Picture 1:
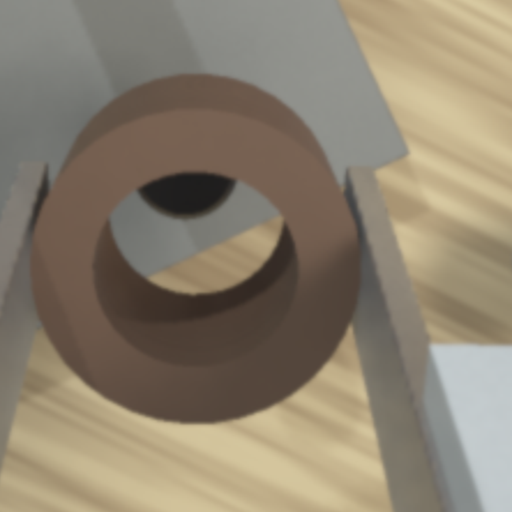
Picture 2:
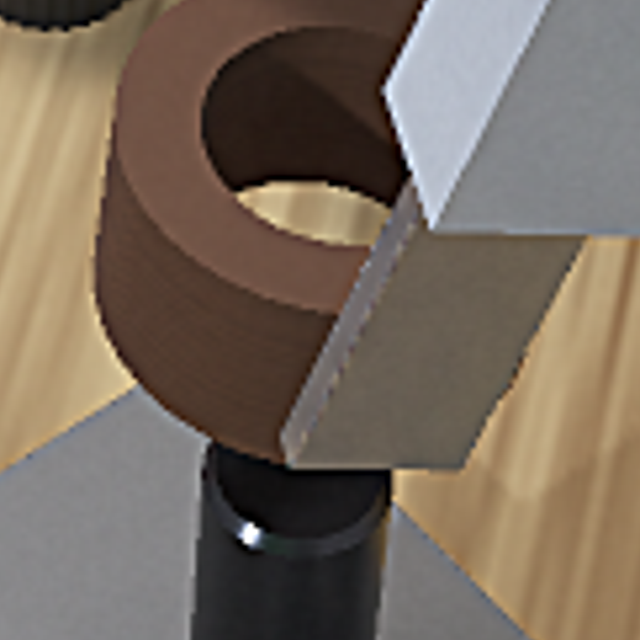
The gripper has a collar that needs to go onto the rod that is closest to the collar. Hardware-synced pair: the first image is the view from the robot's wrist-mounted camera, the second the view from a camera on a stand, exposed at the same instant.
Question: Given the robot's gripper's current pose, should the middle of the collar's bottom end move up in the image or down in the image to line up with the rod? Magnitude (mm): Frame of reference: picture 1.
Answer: up, 0.3 mm

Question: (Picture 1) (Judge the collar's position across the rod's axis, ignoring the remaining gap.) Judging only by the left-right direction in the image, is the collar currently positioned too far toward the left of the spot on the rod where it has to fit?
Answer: No

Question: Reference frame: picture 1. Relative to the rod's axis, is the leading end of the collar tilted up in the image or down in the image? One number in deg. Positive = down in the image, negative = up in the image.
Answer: -4

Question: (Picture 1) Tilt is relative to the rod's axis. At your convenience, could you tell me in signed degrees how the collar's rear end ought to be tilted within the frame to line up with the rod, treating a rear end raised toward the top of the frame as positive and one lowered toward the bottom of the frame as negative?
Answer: +4°
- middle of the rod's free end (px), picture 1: (184, 168)
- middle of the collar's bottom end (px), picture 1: (196, 210)
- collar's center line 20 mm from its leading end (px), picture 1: (195, 269)
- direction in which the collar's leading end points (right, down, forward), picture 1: [0.00, -0.15, 0.99]
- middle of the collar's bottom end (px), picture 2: (312, 289)
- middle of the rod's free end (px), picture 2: (298, 469)
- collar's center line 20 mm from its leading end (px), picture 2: (341, 136)
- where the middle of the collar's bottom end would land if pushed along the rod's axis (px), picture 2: (296, 451)
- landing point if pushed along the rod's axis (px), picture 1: (197, 170)

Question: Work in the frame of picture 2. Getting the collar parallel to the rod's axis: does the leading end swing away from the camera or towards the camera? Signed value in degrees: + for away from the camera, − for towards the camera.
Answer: +1

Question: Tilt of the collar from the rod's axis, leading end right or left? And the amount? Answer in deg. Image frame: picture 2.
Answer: left, 4°
